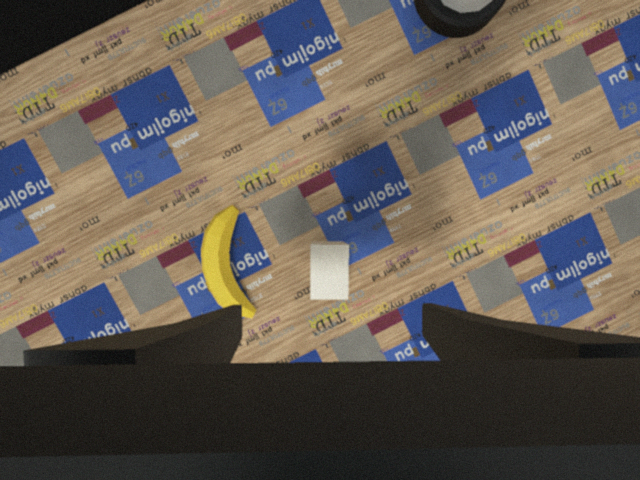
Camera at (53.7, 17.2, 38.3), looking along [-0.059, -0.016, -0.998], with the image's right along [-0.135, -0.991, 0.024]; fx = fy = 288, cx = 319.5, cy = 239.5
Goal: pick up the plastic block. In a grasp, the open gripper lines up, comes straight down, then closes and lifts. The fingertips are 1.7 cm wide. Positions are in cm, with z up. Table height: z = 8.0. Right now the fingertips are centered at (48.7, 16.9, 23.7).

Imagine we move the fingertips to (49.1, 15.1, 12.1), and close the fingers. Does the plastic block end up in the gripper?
Yes

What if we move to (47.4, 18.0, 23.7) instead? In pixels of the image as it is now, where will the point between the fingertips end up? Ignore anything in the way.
(314, 346)

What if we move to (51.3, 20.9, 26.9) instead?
(230, 295)

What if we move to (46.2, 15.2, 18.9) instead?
(356, 327)

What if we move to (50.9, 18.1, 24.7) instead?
(302, 284)

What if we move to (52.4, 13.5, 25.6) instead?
(400, 241)

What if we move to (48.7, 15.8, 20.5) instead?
(345, 300)

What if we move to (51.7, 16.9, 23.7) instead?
(324, 260)
